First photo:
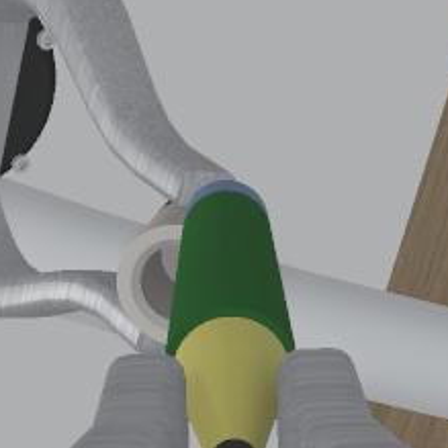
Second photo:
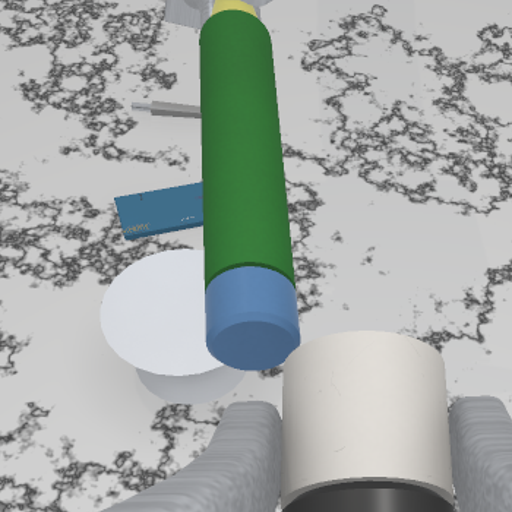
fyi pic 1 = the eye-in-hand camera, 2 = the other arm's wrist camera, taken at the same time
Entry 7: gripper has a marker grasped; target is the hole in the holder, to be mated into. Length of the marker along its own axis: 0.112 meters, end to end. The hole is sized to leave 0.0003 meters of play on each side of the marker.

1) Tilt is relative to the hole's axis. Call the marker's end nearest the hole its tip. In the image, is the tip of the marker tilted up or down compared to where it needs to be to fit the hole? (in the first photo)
down
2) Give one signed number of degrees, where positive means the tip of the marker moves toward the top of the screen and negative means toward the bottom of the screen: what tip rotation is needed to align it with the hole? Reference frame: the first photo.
3.0
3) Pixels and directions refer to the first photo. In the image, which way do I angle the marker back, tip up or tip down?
Tip up
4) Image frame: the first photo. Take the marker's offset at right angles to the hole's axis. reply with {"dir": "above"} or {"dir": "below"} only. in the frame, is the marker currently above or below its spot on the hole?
{"dir": "above"}
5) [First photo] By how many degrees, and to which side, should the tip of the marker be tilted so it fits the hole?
9.7° to the right
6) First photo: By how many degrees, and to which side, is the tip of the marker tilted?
9.7° to the left
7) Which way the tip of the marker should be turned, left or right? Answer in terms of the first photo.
It should be turned to the right.
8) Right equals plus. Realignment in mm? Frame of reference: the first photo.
-10.6 mm
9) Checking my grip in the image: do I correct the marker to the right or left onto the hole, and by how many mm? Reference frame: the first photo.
Left, 10.6 mm
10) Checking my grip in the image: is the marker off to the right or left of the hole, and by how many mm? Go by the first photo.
Right, 10.6 mm
